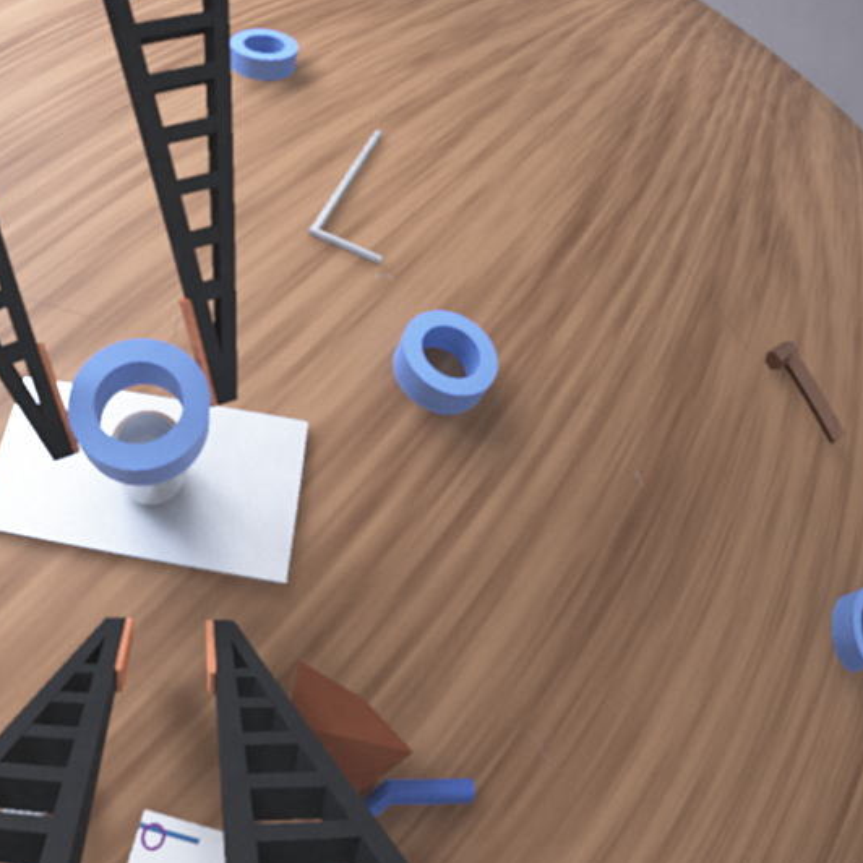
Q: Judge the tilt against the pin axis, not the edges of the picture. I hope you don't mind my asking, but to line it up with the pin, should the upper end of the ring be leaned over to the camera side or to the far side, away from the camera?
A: Far side

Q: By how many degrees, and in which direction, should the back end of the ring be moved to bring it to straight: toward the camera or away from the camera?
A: 6°, away from the camera

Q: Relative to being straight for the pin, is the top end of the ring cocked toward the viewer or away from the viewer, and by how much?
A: Toward the viewer, 6°

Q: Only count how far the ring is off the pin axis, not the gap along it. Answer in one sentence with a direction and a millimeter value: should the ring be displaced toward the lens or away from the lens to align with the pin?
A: It should be displaced 1 mm toward the lens.

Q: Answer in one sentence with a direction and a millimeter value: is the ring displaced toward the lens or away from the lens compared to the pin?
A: It is displaced 1 mm away from the lens.
